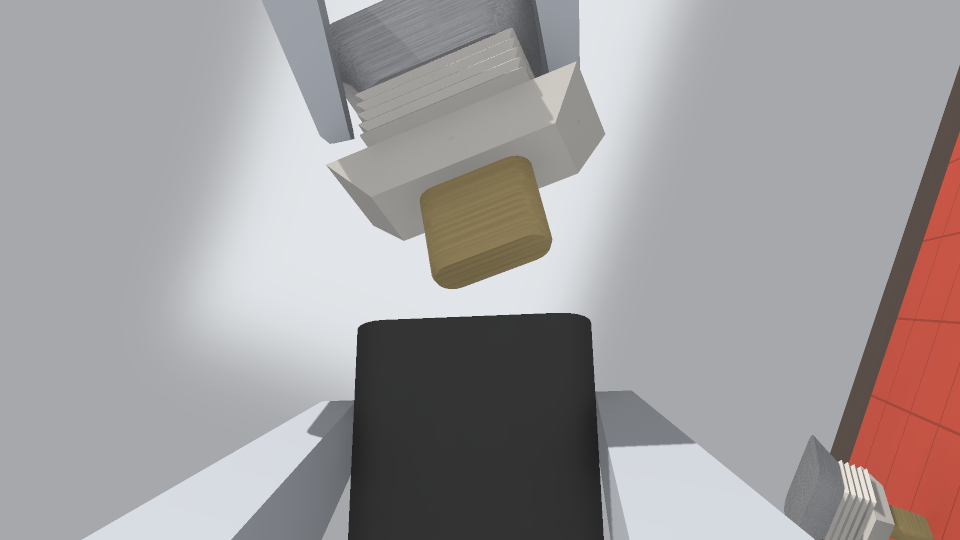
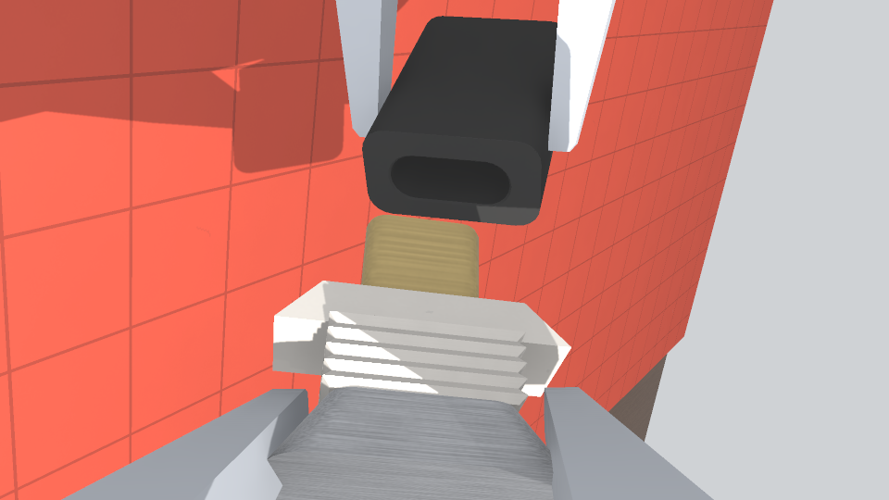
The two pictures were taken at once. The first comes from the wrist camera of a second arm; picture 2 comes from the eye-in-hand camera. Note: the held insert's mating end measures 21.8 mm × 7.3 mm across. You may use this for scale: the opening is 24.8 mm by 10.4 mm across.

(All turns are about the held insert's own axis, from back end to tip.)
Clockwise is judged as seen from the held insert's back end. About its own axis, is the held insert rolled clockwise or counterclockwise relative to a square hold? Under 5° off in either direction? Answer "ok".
Clockwise
